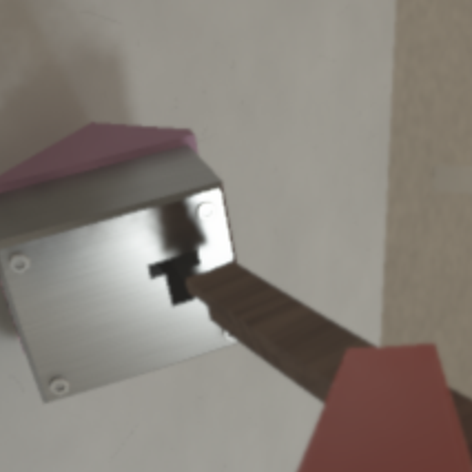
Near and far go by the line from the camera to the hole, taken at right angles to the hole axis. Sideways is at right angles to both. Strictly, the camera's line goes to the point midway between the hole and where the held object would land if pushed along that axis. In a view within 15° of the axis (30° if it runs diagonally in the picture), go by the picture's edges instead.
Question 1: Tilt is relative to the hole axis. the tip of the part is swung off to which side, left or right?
left

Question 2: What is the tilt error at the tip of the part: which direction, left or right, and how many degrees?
Left, 12°

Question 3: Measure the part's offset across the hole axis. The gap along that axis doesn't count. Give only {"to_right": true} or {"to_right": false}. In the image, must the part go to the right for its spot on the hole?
{"to_right": false}
